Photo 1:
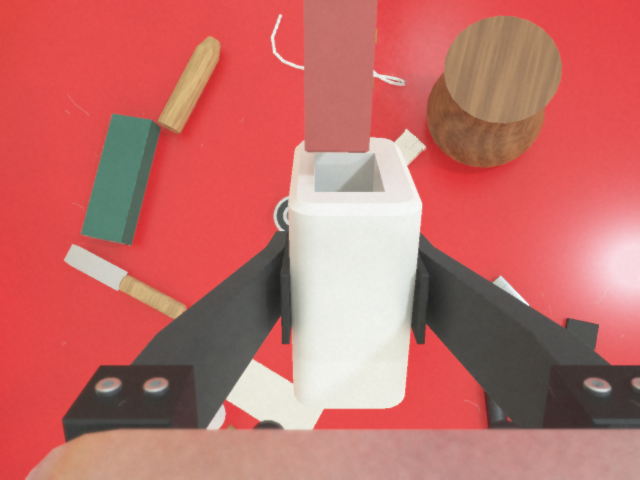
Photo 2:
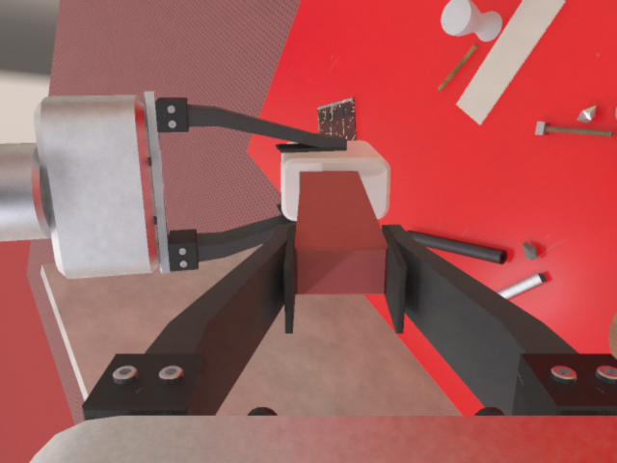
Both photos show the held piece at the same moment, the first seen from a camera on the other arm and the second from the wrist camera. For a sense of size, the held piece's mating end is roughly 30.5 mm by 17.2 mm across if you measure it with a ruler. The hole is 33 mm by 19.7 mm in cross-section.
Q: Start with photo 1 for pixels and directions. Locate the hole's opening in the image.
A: [346, 170]
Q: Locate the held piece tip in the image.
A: [335, 134]
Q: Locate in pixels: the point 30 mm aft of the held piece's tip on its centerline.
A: [337, 24]
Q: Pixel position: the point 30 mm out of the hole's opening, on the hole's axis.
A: [349, 67]
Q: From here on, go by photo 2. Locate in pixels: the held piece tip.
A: [329, 186]
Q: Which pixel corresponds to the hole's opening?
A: [328, 188]
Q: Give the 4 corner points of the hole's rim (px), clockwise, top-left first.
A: [299, 171], [358, 170], [357, 204], [299, 205]
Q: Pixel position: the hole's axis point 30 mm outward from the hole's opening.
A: [333, 201]
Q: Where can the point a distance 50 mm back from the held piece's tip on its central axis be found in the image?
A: [332, 212]
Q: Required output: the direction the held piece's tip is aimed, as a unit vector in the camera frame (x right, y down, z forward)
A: [0.01, -0.31, 0.95]
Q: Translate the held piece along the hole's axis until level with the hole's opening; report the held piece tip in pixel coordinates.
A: [327, 182]
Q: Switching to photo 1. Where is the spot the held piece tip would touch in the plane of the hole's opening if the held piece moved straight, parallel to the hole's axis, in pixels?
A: [335, 171]
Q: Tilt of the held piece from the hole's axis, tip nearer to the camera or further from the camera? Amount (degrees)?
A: further, 3 deg
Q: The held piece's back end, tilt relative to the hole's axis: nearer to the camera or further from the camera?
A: nearer
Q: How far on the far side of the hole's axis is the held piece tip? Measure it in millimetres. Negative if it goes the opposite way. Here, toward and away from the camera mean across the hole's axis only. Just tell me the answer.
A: -0.6
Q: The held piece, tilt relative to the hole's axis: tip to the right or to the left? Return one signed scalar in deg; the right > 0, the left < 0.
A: -1
